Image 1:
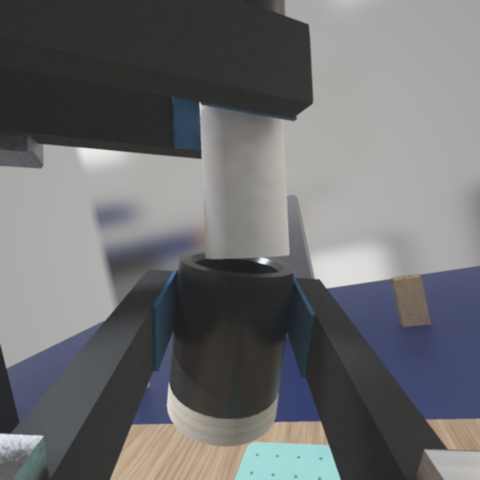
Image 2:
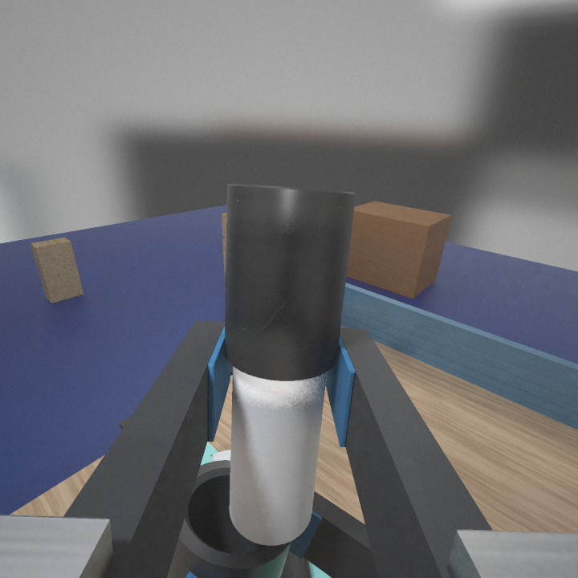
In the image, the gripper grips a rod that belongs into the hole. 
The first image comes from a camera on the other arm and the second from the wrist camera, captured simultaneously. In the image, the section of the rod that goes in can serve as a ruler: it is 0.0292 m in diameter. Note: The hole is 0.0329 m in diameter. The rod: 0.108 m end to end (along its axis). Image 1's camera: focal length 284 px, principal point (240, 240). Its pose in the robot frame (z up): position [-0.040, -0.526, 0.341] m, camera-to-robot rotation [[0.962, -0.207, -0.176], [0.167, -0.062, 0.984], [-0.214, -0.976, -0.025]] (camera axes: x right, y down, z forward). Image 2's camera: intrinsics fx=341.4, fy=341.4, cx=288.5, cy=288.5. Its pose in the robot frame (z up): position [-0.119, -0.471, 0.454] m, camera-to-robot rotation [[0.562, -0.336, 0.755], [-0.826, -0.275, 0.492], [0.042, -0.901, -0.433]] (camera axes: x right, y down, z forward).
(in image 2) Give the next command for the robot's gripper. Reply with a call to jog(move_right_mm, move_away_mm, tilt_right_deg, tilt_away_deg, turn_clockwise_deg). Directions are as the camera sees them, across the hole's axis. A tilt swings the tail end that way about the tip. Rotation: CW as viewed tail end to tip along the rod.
jog(-12.1, 0.0, 10, 6, 0)
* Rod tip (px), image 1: (247, 256)
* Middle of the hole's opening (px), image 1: (237, 261)
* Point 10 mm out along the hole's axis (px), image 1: (239, 236)
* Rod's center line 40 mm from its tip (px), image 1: (242, 143)
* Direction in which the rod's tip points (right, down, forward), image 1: [0.04, 1.00, -0.03]
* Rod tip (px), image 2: (271, 504)
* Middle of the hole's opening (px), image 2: (235, 505)
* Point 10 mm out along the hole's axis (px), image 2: (241, 481)
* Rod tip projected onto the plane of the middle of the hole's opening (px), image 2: (267, 515)
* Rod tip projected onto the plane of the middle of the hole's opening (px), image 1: (246, 269)
